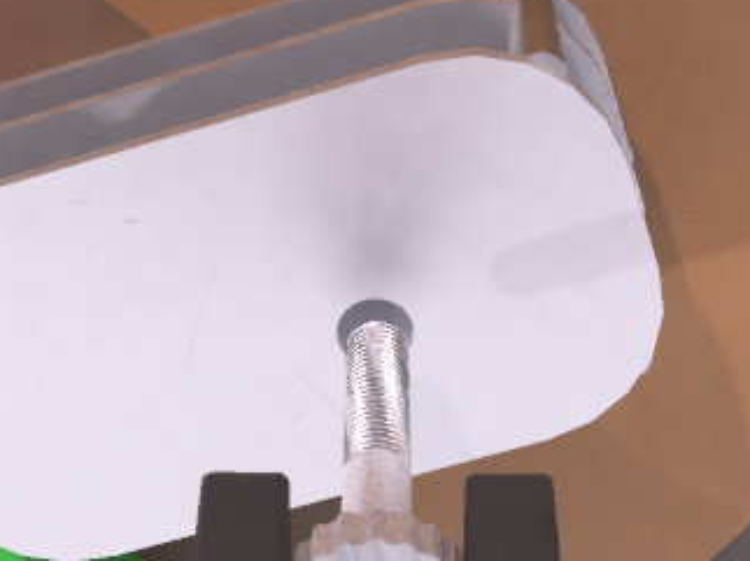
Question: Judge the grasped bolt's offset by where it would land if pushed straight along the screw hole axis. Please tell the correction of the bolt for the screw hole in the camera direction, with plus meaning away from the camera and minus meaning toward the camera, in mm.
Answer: +2.4 mm
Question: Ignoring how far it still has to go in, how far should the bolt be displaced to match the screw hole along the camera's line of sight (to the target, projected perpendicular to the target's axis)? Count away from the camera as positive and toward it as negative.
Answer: +2.4 mm
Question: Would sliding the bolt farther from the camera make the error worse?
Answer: No
